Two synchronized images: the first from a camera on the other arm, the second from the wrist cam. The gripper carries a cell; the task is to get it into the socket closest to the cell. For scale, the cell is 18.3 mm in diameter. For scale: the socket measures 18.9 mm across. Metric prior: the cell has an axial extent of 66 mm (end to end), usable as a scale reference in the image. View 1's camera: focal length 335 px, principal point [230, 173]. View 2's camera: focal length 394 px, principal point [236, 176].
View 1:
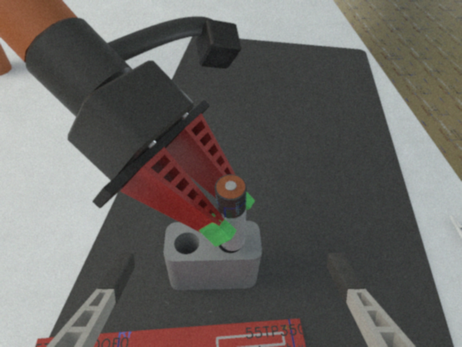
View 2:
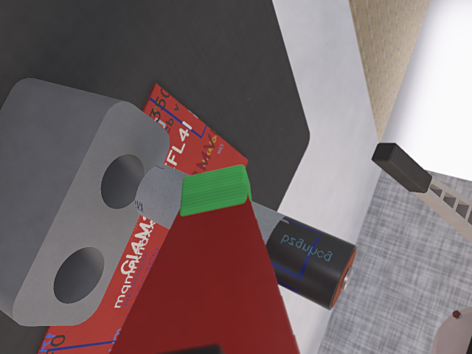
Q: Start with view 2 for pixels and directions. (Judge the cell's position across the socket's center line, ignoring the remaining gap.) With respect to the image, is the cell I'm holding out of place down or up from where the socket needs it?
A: up
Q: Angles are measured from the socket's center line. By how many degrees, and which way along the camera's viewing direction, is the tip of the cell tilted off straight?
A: 5° toward the camera
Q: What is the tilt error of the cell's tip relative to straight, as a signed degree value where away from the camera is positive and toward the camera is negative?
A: -5°
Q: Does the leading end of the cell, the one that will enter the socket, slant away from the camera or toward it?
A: toward
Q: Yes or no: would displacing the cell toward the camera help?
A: Yes
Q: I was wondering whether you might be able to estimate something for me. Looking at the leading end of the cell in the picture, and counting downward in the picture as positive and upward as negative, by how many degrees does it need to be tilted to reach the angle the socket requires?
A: +3°
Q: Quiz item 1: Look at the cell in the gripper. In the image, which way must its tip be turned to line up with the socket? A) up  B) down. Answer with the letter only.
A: B
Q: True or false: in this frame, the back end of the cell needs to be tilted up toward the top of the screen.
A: True
